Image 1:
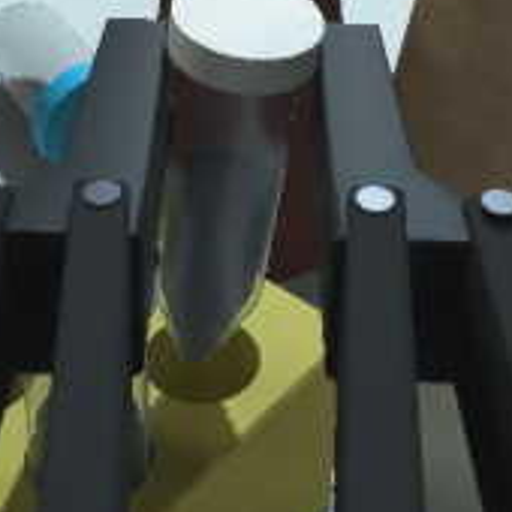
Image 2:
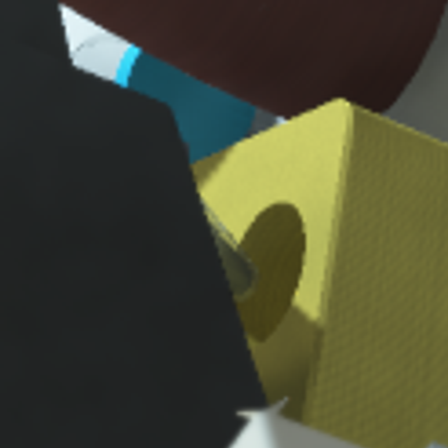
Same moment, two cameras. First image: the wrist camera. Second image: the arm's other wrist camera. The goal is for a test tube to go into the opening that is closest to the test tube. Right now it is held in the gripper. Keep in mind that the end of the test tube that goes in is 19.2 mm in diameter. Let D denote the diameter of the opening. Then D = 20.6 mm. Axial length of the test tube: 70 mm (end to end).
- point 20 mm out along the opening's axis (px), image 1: (202, 267)
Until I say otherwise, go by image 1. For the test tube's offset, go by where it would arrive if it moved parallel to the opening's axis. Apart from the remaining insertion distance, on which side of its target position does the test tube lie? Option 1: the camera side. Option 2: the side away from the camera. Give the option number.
1
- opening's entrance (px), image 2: (263, 273)
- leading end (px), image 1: (193, 355)
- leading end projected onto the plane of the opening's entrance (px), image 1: (193, 364)
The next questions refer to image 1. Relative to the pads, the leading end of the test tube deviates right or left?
left
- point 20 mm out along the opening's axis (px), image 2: (134, 222)
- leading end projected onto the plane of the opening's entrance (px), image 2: (260, 287)
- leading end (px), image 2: (248, 283)
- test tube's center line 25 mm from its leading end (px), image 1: (211, 245)
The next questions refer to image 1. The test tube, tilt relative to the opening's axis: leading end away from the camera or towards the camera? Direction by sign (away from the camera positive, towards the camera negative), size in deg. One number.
+3
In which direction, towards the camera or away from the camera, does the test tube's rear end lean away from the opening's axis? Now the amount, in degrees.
3 deg towards
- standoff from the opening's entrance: 1.9 mm
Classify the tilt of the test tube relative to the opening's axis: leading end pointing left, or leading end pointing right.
left
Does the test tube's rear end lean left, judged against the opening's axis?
no
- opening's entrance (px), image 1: (201, 357)
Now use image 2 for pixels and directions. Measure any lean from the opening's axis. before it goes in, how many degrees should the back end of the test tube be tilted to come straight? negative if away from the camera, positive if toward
-5°
